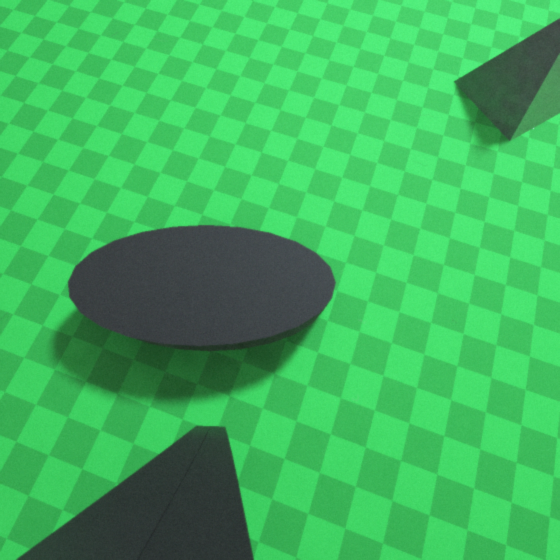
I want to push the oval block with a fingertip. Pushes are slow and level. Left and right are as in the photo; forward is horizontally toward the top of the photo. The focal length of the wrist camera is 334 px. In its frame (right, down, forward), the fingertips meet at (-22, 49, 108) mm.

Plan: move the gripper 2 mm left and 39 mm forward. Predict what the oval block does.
It slides along with almost no turn.

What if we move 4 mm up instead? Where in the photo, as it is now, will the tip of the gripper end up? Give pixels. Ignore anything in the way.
(209, 433)

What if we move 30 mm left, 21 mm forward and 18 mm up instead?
(99, 360)

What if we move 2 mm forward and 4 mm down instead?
(213, 424)

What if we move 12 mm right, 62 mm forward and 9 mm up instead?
(251, 242)
